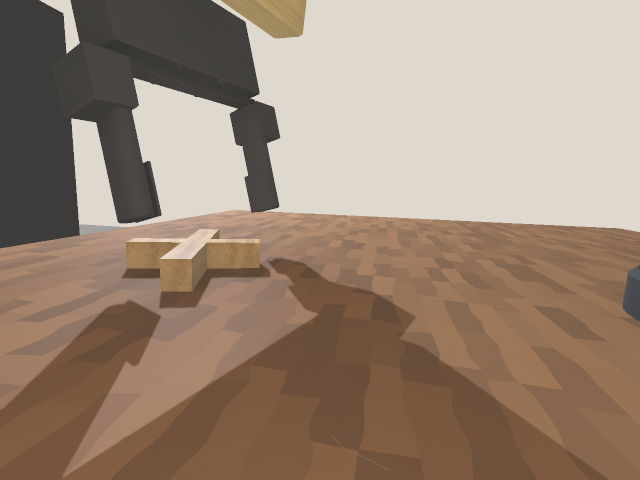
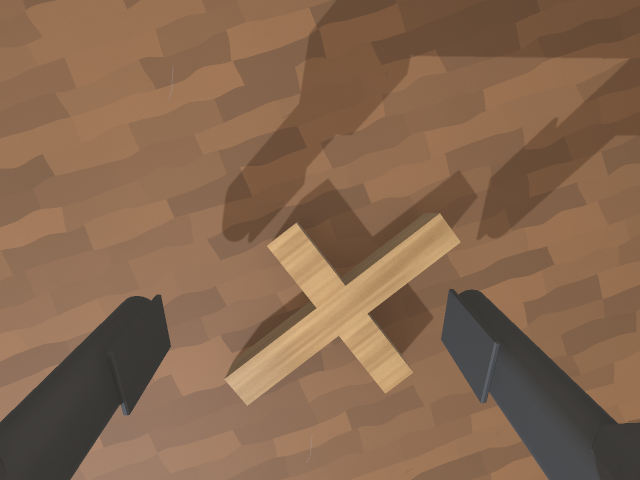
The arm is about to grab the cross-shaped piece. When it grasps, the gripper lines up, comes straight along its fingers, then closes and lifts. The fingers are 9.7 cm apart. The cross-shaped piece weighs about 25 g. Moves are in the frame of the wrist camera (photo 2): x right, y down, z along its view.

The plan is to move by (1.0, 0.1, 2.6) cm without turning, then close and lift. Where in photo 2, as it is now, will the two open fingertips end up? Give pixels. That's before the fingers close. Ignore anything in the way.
(220, 308) and (444, 303)

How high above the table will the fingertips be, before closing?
0.7 cm

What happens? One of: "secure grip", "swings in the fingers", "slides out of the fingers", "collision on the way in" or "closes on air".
secure grip

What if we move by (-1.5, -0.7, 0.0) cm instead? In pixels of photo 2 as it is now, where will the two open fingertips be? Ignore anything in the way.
(122, 301) and (401, 295)

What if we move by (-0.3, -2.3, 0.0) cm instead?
(157, 254) and (435, 250)

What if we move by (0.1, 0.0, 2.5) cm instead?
(196, 305) and (423, 301)
